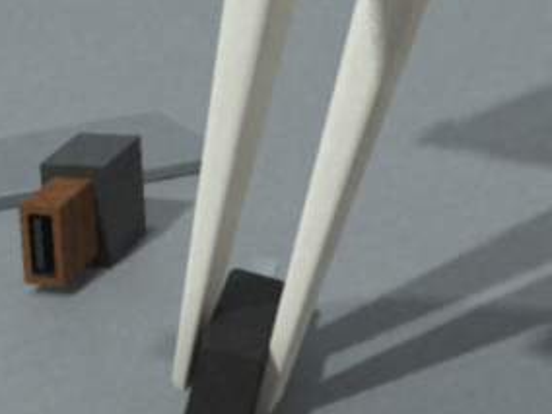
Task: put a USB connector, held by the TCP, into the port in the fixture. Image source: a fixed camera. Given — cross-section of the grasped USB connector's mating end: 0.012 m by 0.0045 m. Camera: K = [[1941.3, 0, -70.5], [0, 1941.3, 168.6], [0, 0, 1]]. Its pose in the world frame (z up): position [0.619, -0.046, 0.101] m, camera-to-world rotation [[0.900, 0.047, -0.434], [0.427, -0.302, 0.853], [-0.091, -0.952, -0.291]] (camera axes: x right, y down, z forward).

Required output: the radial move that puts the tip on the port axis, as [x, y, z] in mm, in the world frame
[-44.7, 0.0, 1.0]
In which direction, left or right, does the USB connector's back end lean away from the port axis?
right
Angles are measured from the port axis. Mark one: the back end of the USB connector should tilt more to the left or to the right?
left
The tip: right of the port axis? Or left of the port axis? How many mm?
right, 44.6 mm
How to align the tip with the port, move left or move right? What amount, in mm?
left, 44.6 mm
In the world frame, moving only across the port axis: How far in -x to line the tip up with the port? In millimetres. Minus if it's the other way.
44.7
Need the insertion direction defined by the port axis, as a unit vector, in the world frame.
[0.00, 1.00, 0.00]
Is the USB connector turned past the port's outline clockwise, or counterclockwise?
clockwise
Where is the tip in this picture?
x=258, y=287
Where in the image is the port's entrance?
x=41, y=245
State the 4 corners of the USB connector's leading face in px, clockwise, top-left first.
x=254, y=253, x=280, y=260, x=263, y=322, x=238, y=315
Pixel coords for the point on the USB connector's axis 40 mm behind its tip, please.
x=226, y=381
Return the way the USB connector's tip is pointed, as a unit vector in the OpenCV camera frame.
[0.28, -0.30, 0.91]
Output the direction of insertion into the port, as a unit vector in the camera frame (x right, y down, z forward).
[0.43, -0.30, 0.85]
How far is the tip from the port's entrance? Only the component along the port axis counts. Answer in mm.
10.3 mm
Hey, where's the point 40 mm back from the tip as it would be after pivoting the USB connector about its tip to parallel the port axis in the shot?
x=186, y=379
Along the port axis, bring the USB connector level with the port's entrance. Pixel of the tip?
x=275, y=267
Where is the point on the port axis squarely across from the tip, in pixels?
x=20, y=264
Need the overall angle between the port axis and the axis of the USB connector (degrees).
9°
